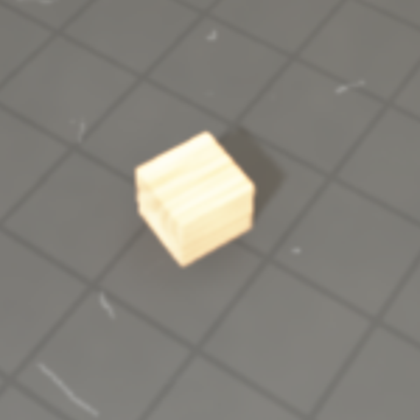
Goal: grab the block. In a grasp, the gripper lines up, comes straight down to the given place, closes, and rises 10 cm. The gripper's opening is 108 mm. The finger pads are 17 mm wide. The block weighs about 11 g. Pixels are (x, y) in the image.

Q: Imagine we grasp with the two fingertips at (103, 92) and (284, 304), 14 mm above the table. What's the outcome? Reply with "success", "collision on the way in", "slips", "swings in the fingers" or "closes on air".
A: success
